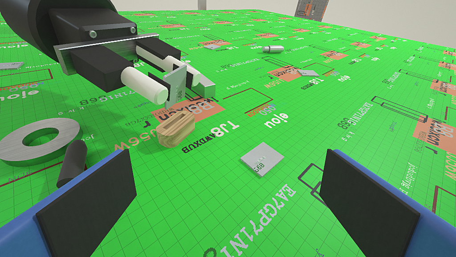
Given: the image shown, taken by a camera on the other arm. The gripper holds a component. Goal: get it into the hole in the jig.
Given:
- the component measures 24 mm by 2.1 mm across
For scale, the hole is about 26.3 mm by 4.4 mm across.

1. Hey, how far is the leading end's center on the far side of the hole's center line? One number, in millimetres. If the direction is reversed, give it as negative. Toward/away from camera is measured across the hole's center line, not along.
3.9
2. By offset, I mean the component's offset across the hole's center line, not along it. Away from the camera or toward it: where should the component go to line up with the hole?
Toward it
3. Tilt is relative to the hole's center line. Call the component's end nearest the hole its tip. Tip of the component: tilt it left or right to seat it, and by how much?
Right by 5.6°
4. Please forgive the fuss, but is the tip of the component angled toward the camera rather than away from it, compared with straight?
No
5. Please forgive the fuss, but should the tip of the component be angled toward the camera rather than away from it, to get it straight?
Yes
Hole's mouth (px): (174, 120)
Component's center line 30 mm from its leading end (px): (175, 72)
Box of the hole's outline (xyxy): [162, 113, 185, 129]
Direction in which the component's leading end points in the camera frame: [-0.23, 0.62, 0.75]
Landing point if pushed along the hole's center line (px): (177, 118)
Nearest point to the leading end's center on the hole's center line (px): (172, 104)
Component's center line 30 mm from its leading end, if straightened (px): (170, 68)
